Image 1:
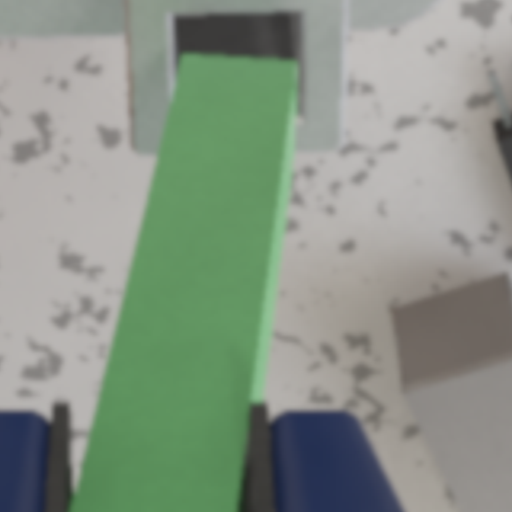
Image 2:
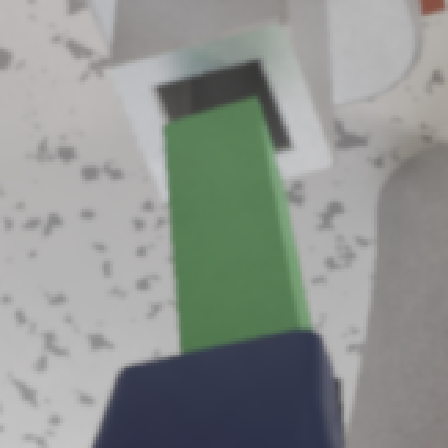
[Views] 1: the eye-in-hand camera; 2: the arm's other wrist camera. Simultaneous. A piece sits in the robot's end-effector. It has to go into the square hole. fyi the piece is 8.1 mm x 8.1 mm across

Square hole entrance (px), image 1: (237, 68)
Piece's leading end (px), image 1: (238, 108)
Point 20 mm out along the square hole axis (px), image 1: (246, 241)
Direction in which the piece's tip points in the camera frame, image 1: [0.12, -0.43, 0.90]
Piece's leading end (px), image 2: (223, 152)
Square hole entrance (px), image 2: (223, 118)
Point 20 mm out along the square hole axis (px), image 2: (218, 267)
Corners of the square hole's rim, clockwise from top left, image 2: (154, 88), (259, 61), (290, 147), (189, 172)
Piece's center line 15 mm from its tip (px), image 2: (236, 243)
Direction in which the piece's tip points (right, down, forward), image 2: [-0.08, -0.40, 0.91]
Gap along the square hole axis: 5 mm
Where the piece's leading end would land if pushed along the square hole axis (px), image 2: (224, 117)
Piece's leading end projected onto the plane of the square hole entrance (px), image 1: (236, 68)
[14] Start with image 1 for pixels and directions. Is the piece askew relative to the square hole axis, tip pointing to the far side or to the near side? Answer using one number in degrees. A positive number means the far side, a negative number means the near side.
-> 7
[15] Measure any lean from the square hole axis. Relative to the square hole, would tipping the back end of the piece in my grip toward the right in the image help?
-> Yes
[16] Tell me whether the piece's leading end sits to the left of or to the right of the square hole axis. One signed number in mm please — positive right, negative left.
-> 0
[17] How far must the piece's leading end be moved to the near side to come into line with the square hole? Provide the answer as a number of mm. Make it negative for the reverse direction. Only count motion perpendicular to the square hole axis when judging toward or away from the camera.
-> 0
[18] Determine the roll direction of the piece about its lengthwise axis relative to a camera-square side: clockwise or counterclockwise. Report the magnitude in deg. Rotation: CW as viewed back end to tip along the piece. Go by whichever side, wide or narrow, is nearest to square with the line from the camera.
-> Counterclockwise, 8°
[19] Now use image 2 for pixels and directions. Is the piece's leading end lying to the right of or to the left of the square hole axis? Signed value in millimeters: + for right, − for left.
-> 0
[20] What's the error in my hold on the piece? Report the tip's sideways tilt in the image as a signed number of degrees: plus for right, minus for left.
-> -5°
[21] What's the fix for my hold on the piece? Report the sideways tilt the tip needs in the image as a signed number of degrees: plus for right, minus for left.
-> 5°
